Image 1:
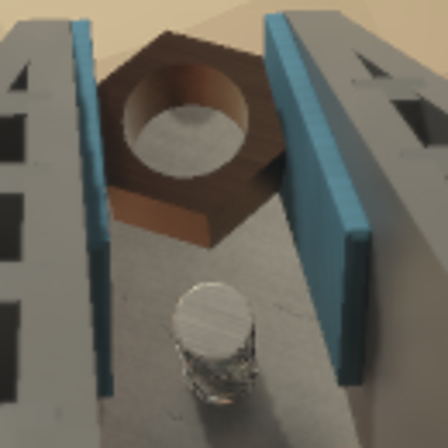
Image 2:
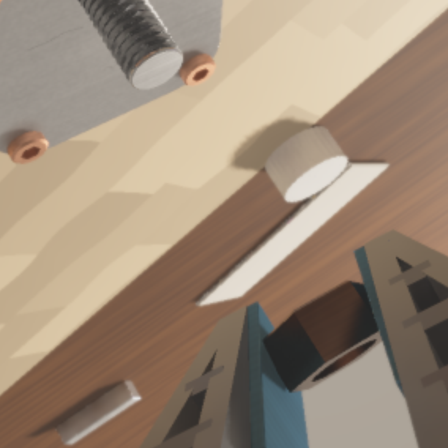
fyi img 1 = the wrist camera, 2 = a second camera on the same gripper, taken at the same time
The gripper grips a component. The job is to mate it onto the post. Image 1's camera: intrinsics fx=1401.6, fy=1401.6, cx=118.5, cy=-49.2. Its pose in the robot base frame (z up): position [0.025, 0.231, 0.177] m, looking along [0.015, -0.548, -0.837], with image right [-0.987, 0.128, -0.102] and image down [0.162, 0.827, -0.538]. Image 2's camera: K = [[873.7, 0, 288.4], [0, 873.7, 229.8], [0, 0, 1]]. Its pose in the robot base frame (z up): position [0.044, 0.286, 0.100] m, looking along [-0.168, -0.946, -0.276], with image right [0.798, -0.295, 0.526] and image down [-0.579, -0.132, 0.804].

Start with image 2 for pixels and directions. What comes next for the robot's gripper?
It's lined up and straight, so push it straight on.
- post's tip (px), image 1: (213, 320)
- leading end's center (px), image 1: (190, 158)
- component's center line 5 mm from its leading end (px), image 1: (186, 129)
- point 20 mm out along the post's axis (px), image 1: (202, 245)
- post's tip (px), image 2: (157, 70)
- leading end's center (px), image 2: (312, 311)
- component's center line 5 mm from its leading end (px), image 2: (335, 347)
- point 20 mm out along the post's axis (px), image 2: (236, 193)
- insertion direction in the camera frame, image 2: [-0.53, -0.80, 0.28]
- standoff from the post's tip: 37.3 mm
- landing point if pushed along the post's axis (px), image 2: (158, 71)
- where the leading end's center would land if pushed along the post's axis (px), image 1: (213, 318)
